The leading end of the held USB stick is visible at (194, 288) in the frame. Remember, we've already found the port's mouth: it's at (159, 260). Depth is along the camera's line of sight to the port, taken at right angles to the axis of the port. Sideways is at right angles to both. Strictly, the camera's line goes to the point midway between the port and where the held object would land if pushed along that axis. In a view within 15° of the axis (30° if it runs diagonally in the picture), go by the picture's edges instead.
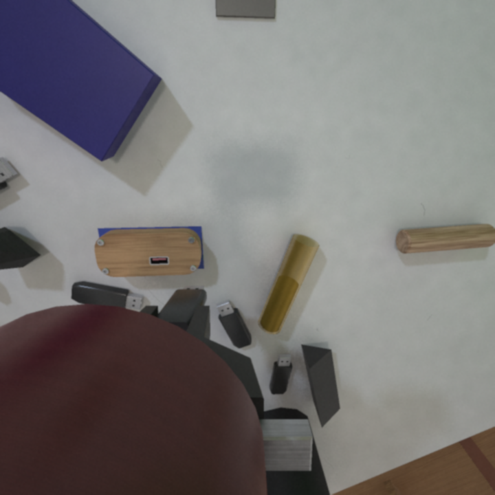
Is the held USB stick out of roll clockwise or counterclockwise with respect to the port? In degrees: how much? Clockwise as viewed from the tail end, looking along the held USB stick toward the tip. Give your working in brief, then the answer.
Across its tip, its midline runs from (185, 288) to (204, 288)
Matched to the port, that would run from (185, 288) to (204, 288)
So it's rolled about 0°
Final answer: 0°
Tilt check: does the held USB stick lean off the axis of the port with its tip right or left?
right
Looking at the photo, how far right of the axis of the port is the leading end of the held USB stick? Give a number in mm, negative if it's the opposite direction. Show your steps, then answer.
Tip at (194, 288), port at (159, 260)
Gap along the axis ≈ 35.6 mm
Pushed straight in, it lands at (198, 267)
Its miss has a component of 39.4 px right
Scale that way ≈ 1.37 px/mm
Offset = 39.4 / 1.37 = 28.8 mm
Final answer: 28.8
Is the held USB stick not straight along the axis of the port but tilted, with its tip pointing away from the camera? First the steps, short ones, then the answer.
If it were straight, the held USB stick would be seen about 27° from end-on
It's seen about 22° from end-on
Its tail end leans 27 - 22 = 5° towards the camera, so its tip points away from the camera
Final answer: yes
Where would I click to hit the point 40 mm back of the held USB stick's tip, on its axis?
(179, 315)
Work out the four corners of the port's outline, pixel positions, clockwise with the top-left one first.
(150, 257), (167, 257), (168, 263), (150, 264)
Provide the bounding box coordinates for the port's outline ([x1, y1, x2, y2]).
[150, 257, 168, 264]
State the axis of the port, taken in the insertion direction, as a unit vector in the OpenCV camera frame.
[-0.09, -0.32, 0.94]
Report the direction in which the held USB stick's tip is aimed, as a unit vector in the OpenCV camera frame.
[0.00, -0.19, 0.98]
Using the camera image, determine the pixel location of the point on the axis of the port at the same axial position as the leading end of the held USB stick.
(147, 281)
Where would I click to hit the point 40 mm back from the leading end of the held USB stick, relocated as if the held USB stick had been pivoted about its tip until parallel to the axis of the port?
(187, 325)
